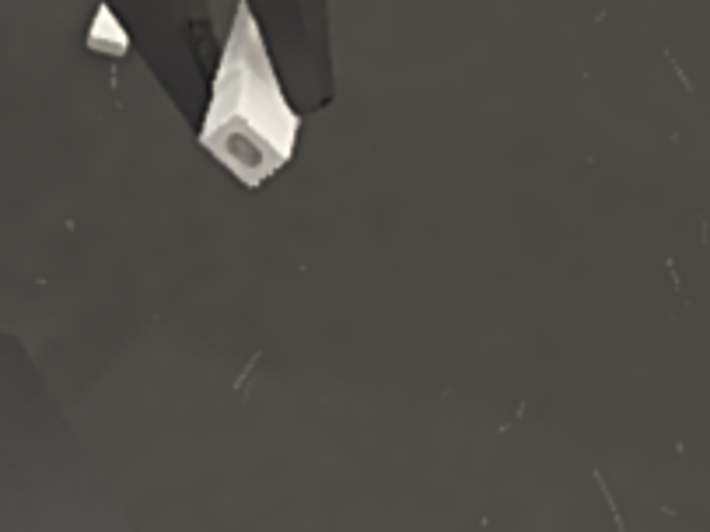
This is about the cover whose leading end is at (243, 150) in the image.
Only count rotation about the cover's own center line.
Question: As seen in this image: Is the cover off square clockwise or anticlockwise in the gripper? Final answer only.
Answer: anticlockwise
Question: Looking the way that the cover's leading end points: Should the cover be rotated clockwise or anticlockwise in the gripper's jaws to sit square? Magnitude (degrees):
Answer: 14° anticlockwise
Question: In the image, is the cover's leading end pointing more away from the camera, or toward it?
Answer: toward
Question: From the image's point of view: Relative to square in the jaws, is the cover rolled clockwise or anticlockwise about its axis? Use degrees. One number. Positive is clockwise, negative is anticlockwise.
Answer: -14
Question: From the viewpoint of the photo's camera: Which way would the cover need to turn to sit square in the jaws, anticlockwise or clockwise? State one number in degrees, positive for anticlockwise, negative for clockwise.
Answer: -14
